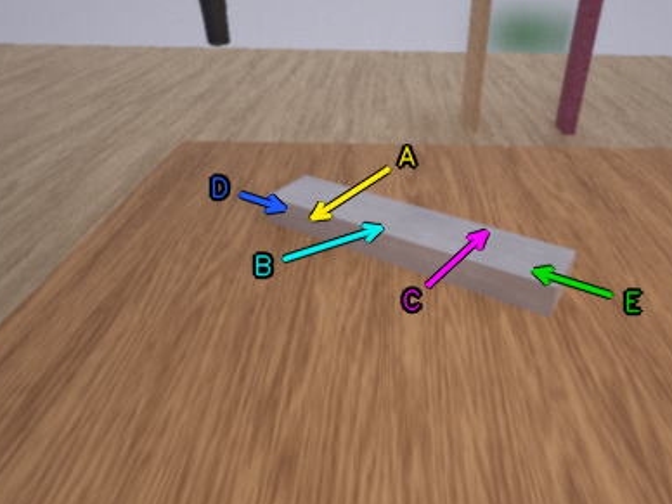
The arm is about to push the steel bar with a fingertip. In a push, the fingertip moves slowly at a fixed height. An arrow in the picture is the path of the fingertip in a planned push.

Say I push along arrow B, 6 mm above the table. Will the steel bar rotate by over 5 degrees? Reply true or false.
true
